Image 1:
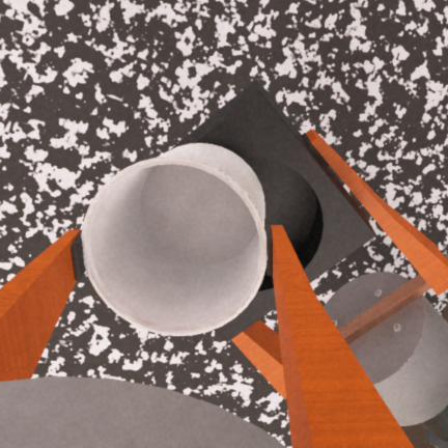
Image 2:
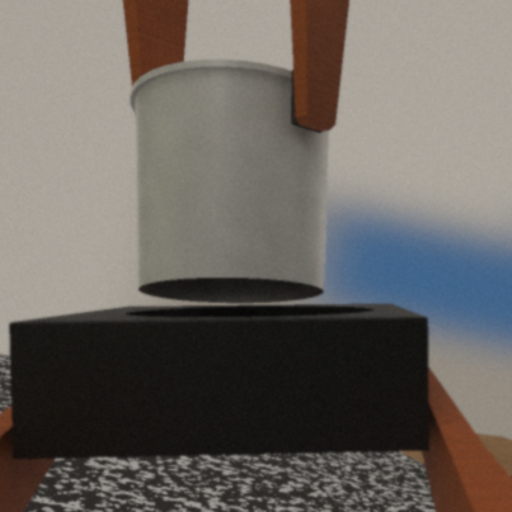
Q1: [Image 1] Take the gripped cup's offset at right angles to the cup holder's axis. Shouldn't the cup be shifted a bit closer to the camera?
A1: No

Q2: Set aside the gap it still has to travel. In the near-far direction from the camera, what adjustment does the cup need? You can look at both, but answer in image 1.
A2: Move it farther from the camera.

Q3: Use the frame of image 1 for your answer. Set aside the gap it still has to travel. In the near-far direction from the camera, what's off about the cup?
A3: It's too near the camera.

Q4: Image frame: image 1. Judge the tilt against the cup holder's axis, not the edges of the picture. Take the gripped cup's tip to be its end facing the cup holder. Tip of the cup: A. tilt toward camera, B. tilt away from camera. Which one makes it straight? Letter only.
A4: A

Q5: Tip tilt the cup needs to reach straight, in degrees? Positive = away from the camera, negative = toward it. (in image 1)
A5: -7°

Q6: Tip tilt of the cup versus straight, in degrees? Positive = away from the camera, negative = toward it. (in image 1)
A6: +7°

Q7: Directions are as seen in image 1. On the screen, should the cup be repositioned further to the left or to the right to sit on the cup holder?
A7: It should be repositioned further to the right.

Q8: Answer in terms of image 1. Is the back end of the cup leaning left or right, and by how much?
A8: Left, 6°

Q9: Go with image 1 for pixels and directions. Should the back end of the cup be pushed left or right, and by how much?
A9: Right, 6°

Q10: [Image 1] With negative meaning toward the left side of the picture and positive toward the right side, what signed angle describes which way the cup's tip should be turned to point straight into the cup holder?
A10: -6°
